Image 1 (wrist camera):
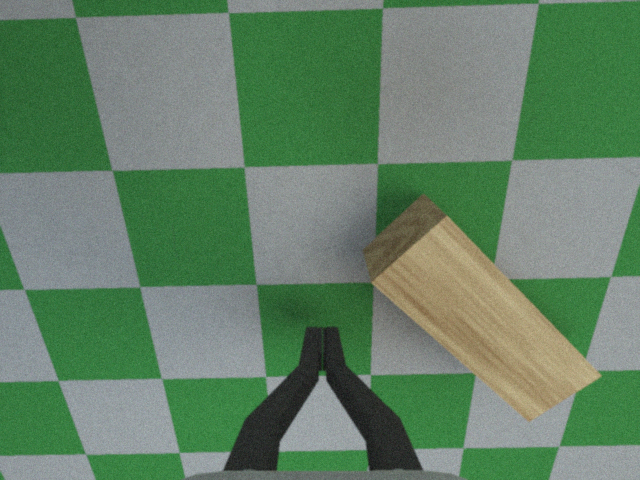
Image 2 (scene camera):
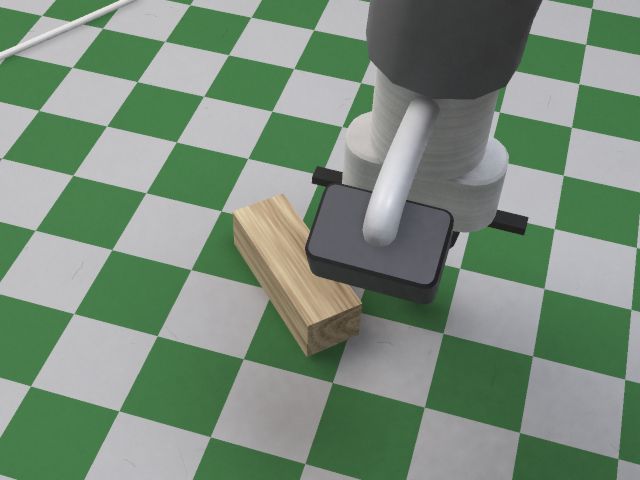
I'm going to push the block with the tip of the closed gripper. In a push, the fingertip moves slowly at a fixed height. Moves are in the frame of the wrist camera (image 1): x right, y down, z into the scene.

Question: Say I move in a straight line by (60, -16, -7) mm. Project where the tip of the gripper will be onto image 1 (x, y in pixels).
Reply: (468, 300)

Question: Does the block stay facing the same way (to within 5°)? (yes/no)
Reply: no
